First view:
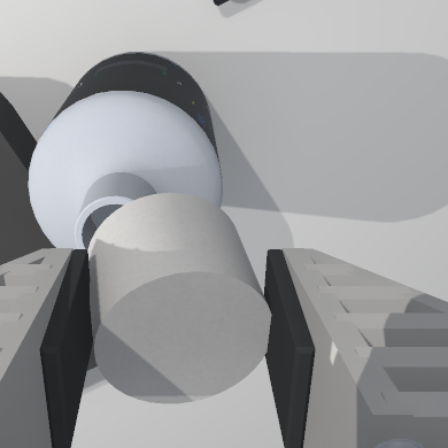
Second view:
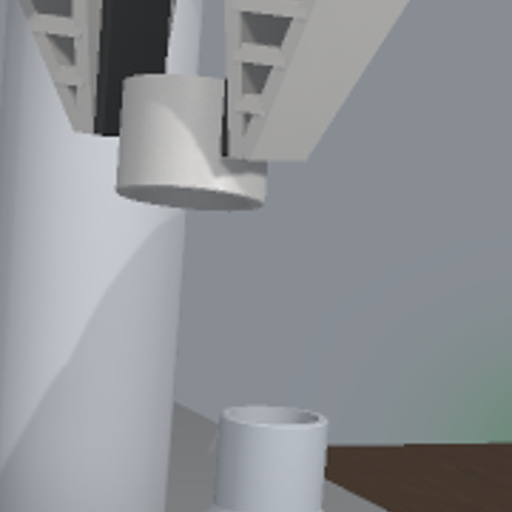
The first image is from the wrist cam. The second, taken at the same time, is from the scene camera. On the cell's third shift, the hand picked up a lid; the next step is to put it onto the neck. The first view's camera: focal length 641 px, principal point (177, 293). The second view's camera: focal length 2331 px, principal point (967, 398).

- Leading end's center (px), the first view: (164, 259)
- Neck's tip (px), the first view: (116, 237)
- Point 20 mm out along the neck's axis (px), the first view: (109, 274)
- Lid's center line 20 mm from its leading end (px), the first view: (183, 337)
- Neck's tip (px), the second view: (274, 415)
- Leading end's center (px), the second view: (190, 199)
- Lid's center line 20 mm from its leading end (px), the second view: (198, 96)
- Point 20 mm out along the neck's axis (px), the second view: (282, 315)
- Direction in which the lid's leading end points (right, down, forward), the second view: [-0.04, 1.00, -0.09]
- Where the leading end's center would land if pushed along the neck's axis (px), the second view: (175, 411)
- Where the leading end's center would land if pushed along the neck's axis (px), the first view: (167, 180)

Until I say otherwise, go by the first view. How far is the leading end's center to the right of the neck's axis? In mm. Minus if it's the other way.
+10

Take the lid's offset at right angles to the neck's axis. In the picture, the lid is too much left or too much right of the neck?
Too much right

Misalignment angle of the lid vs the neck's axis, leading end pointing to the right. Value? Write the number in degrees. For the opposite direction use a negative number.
-11

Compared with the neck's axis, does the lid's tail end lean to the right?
Yes

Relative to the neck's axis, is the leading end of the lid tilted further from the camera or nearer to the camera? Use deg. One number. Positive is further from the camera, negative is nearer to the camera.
-10

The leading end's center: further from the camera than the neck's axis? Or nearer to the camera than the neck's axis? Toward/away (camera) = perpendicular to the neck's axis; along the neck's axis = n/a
Nearer

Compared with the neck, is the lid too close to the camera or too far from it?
Too close

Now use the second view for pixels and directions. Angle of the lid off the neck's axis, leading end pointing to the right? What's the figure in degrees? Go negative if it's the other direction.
0
